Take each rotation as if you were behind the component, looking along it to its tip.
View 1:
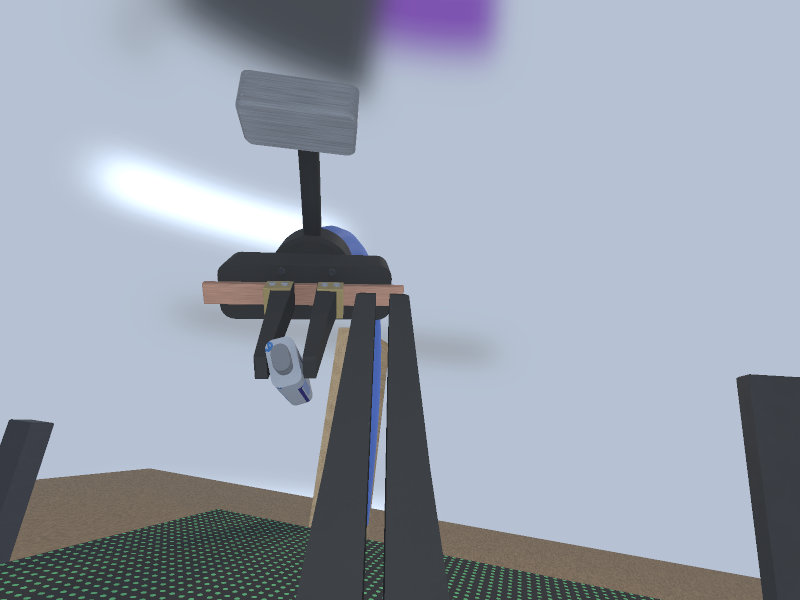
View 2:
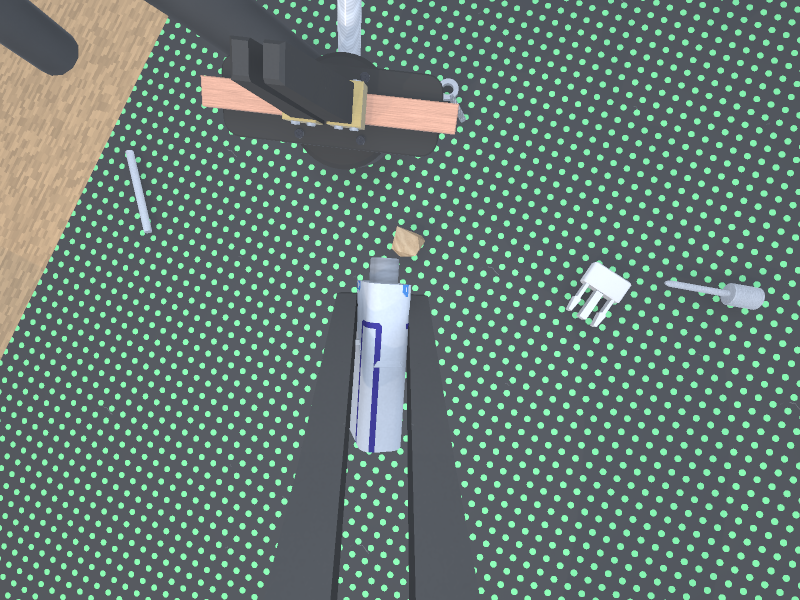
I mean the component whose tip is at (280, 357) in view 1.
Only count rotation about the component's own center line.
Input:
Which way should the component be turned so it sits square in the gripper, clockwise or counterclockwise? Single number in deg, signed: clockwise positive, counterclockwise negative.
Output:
-15
